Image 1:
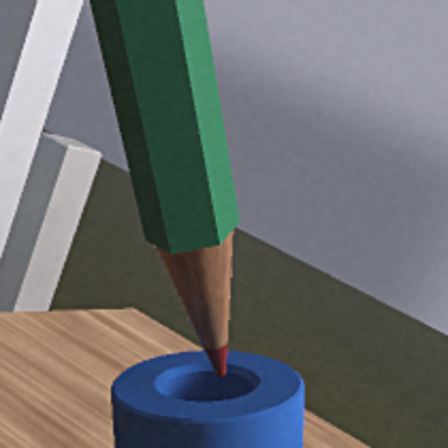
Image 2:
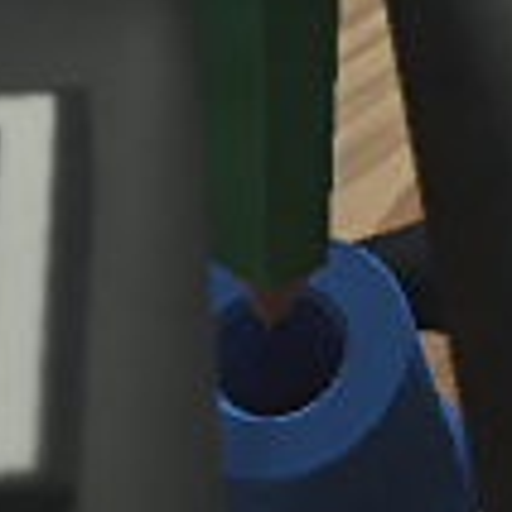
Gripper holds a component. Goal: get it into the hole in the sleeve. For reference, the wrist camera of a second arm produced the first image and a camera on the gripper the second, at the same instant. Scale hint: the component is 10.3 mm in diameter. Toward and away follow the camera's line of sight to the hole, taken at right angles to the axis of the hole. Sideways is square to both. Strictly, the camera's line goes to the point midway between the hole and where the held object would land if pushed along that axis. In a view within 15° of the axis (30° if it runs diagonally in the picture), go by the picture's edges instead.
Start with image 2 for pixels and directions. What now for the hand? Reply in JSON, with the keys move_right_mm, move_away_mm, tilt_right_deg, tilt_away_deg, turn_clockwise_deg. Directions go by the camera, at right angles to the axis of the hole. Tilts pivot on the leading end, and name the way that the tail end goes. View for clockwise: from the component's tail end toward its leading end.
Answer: {"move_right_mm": -0.4, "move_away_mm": -1.7, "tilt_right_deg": -8, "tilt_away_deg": 14, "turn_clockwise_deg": 0}
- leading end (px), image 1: (221, 374)
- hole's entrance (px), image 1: (207, 381)
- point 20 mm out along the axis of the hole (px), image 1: (202, 213)
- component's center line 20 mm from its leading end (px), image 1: (190, 222)
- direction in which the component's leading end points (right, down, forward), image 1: [0.16, 0.80, 0.58]
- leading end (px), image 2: (271, 327)
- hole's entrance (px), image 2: (275, 350)
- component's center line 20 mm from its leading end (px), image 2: (270, 223)
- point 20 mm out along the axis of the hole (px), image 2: (217, 209)
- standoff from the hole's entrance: 1 mm
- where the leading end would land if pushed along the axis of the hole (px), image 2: (273, 331)
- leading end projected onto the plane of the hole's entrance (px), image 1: (221, 379)
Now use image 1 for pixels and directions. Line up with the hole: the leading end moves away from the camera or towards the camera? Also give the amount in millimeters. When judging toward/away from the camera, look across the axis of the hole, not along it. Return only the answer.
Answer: 0 mm
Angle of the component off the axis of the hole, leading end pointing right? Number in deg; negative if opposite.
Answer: 8.4
